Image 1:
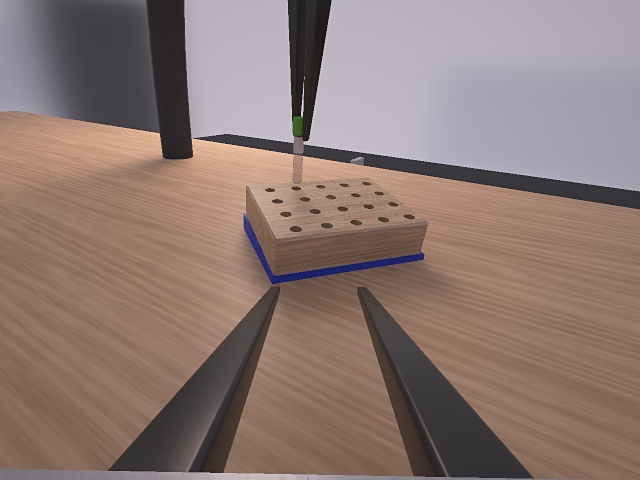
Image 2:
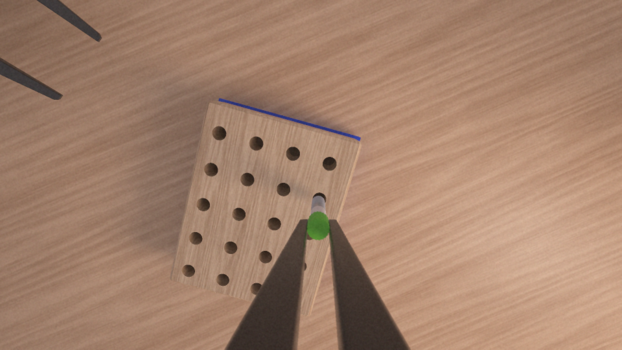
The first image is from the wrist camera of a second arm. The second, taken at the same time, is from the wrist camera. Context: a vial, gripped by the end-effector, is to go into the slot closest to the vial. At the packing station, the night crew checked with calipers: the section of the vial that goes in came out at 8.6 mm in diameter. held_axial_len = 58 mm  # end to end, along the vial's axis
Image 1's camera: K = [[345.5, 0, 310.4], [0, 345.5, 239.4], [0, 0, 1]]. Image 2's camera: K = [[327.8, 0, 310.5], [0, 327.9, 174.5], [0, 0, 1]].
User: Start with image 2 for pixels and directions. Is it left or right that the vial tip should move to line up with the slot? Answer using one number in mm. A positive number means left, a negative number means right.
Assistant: -0.7
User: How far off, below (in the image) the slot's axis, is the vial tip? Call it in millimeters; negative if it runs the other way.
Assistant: 0.2
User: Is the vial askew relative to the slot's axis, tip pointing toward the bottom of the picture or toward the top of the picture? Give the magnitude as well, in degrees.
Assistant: Down, 1°
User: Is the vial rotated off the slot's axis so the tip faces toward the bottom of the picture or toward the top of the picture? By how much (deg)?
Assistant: Down, 1°
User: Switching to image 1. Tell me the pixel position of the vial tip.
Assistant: [297, 182]
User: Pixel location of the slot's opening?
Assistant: [296, 188]
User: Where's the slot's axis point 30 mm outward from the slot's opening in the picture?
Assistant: [298, 156]
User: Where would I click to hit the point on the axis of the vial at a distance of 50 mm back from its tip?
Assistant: [299, 126]
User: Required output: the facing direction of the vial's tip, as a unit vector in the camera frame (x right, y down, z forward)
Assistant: [-0.06, 0.85, 0.52]
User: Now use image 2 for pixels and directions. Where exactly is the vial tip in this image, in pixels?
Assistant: [318, 202]
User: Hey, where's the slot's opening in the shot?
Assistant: [319, 199]
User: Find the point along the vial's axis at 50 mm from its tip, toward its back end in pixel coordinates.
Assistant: [318, 224]
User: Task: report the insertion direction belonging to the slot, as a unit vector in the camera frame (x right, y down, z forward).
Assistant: [0.02, -0.17, 0.99]
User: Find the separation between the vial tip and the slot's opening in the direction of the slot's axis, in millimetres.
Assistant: 6.2 mm
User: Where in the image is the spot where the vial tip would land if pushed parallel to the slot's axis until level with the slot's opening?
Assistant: [318, 199]
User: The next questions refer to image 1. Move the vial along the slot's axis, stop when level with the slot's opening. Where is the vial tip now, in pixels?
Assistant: [296, 188]
